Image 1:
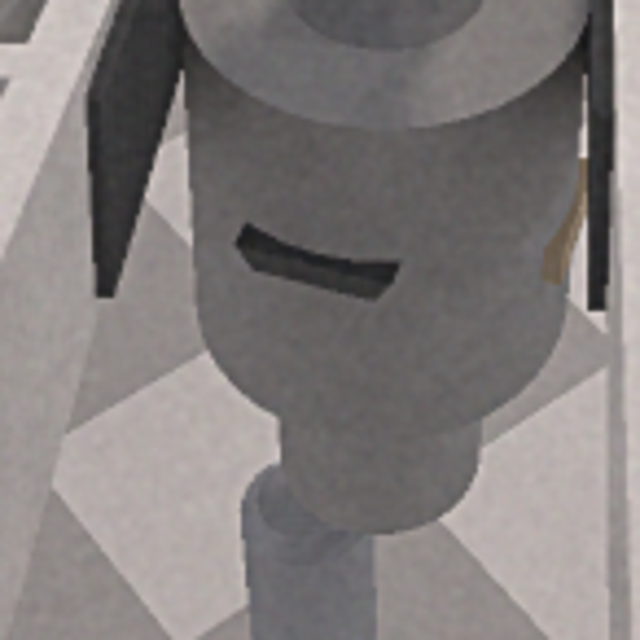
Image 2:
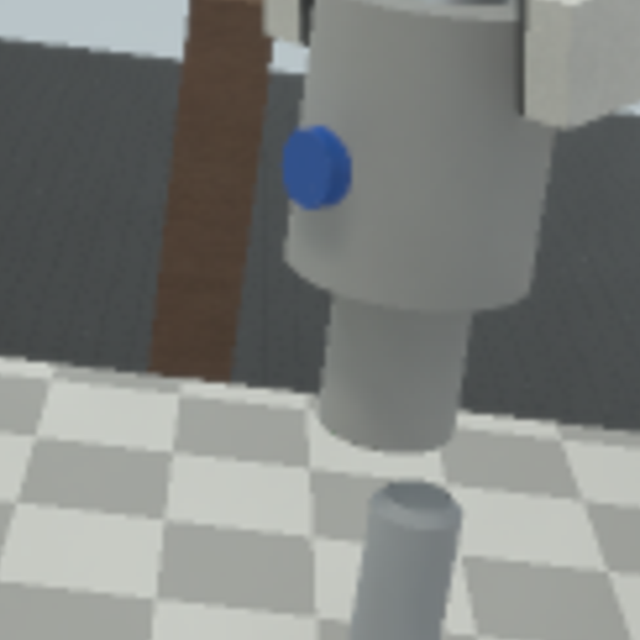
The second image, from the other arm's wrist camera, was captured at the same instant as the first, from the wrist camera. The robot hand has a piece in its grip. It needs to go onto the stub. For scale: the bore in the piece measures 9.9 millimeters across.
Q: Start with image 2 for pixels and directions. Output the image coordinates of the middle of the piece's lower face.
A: (385, 425)
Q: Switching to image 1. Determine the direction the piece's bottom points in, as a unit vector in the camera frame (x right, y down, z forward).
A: [-0.04, 0.80, 0.60]
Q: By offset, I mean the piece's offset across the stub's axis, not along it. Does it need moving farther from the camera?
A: Yes.
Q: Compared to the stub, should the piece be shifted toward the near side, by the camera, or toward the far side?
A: Toward the far side, 1 mm.
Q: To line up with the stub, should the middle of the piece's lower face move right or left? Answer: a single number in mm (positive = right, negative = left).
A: -5
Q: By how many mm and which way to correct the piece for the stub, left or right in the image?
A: 5 mm left
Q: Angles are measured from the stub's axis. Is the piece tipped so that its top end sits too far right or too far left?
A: right
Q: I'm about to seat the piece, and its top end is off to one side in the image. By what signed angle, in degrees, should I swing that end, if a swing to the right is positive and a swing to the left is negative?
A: -2°
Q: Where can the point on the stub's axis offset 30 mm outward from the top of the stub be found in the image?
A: (288, 209)
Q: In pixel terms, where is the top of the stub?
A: (305, 497)
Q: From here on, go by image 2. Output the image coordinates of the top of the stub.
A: (419, 495)
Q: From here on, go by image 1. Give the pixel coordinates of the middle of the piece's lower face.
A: (380, 451)
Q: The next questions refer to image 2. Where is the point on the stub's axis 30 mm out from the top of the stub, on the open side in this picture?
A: (466, 219)
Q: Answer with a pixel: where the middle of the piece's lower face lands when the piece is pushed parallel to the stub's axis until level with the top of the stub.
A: (377, 474)
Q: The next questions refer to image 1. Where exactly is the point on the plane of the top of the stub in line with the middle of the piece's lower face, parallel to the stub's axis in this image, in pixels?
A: (382, 501)
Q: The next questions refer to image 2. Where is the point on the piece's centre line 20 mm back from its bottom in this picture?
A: (410, 241)
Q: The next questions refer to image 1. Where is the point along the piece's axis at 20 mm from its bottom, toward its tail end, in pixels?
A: (382, 259)
